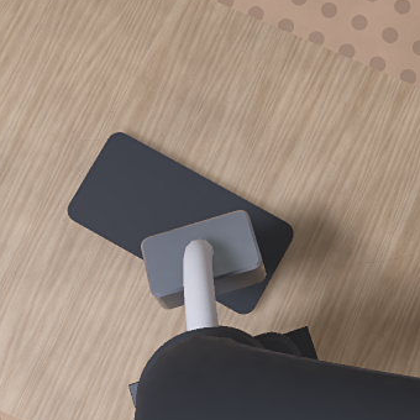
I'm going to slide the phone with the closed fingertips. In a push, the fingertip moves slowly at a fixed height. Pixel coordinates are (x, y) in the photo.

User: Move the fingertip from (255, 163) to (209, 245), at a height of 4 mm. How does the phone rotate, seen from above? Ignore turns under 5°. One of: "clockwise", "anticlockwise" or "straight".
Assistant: clockwise
